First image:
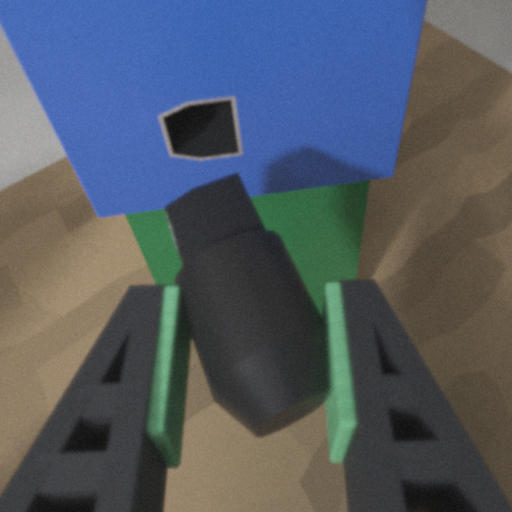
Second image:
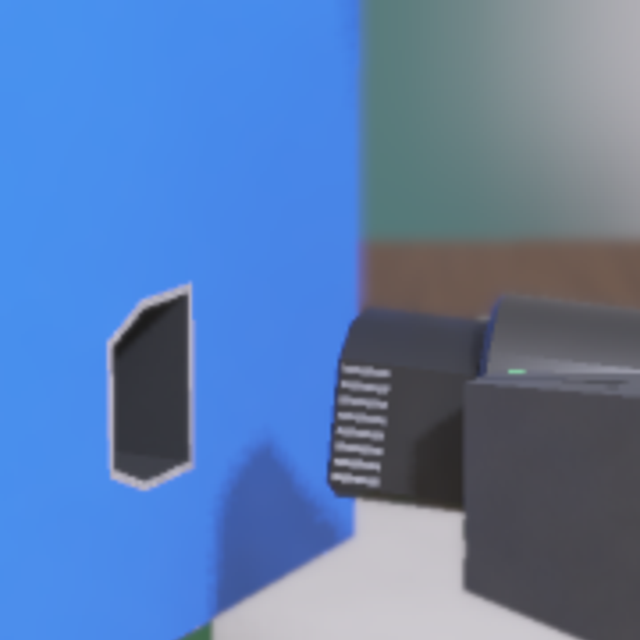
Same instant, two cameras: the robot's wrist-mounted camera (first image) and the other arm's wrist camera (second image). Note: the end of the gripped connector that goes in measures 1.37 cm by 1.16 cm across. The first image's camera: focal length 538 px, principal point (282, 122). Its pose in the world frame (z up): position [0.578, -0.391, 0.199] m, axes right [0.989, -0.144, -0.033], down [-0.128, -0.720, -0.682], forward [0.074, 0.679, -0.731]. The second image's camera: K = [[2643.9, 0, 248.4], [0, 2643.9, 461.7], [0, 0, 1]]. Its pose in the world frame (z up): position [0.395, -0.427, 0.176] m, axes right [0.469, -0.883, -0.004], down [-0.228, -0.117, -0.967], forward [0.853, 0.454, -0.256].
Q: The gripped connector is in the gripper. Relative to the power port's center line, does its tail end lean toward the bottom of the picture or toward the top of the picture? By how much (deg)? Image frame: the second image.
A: 0°
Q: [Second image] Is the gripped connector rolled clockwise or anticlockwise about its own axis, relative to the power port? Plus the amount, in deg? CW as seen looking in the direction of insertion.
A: Clockwise, 3°
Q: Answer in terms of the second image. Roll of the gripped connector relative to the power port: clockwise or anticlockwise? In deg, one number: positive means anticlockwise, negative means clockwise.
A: -3
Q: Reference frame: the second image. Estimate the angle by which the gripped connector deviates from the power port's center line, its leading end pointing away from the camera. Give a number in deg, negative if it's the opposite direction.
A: -17
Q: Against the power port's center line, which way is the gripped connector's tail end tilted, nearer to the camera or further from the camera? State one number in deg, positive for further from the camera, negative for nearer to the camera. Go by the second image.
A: 17
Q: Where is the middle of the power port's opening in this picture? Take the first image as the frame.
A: (201, 131)
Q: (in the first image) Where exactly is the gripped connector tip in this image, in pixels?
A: (204, 208)
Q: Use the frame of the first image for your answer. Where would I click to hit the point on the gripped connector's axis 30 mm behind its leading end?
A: (286, 401)
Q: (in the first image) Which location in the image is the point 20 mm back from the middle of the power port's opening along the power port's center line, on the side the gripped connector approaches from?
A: (207, 227)
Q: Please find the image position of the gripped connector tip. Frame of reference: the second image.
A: (343, 406)
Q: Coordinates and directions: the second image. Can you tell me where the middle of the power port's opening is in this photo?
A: (151, 392)
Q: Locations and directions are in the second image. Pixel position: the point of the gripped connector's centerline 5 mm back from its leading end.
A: (408, 414)
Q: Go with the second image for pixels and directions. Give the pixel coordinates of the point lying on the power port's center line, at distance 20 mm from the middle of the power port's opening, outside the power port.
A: (380, 420)
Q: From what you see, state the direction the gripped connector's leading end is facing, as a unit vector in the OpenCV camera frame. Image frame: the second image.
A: [-0.98, -0.13, 0.17]
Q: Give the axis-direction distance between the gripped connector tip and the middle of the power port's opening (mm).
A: 17.0 mm
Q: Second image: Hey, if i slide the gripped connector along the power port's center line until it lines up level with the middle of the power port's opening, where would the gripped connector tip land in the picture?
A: (149, 383)
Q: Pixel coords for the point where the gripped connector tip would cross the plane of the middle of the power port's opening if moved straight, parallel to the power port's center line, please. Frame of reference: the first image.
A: (199, 128)
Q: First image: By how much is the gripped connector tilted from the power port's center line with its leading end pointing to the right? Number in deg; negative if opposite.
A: -17
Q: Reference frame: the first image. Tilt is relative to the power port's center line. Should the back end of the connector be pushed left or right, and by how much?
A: Left, 17°
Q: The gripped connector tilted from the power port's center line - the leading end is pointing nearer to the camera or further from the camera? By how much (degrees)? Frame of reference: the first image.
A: Nearer, 3°
